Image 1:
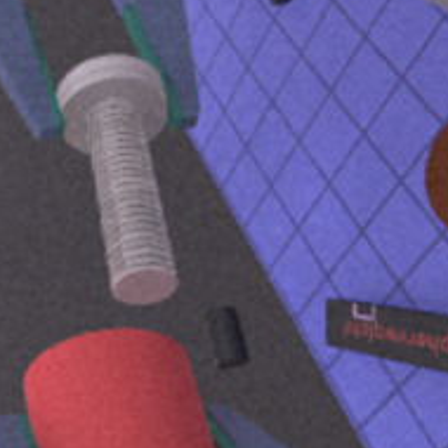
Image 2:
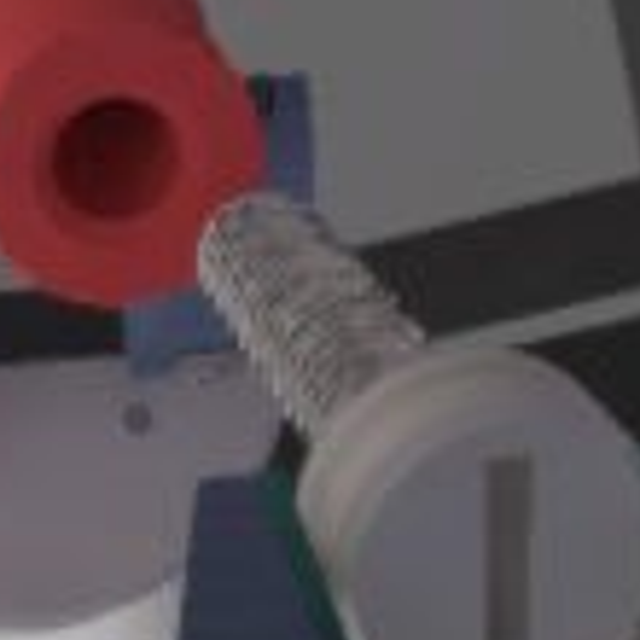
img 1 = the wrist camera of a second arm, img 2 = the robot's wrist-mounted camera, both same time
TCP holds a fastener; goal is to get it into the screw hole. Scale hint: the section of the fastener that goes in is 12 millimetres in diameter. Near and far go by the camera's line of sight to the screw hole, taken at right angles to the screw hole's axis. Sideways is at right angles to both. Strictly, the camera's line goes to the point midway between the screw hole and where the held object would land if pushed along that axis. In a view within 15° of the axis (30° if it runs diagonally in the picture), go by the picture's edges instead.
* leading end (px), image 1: [145, 287]
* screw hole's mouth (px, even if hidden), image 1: [104, 372]
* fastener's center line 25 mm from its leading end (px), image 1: [125, 184]
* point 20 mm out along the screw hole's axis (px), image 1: [83, 277]
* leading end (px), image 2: [261, 253]
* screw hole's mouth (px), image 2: [120, 166]
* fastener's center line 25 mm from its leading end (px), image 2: [360, 380]
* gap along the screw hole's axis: 15 mm
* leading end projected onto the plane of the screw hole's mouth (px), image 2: [224, 191]
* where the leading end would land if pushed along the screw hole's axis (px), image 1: [165, 360]

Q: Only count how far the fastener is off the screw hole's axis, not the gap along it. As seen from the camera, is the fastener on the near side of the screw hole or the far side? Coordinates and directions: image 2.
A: far

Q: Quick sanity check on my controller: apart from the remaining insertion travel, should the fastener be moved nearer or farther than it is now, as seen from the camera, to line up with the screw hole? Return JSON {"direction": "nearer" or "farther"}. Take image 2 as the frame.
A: {"direction": "nearer"}

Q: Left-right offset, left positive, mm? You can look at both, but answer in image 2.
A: -7 mm

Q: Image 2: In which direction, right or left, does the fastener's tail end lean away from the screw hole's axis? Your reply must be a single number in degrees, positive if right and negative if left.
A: +3.5

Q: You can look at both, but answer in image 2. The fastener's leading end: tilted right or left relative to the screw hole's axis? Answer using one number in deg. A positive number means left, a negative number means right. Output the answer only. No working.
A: +3.5
